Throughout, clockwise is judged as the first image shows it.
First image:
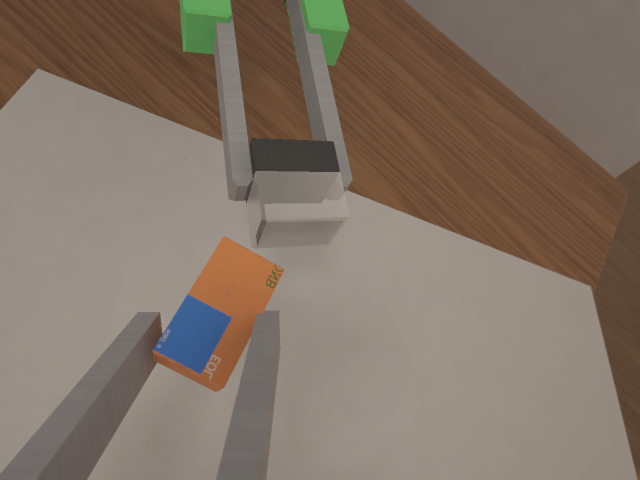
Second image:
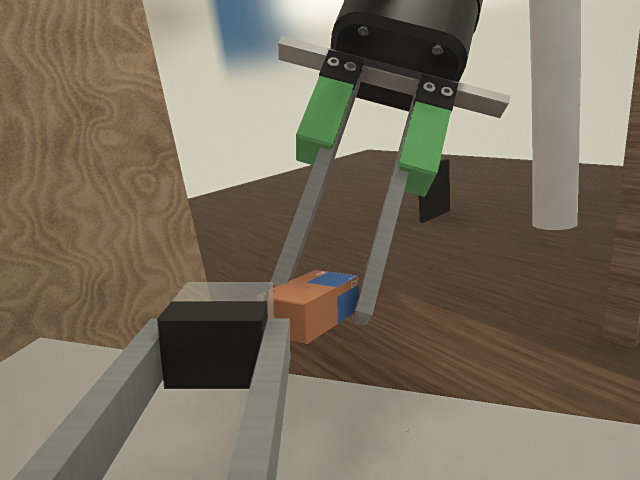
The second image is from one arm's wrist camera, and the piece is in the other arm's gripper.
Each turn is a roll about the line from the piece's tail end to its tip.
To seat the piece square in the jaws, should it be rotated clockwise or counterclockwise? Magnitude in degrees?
19.1° counterclockwise
